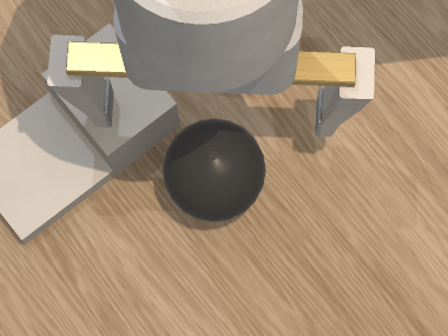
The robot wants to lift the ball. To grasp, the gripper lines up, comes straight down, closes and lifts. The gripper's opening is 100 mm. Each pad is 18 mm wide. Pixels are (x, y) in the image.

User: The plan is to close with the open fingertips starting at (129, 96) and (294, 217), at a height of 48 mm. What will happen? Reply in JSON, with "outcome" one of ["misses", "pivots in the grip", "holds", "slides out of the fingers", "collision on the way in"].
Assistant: {"outcome": "slides out of the fingers"}
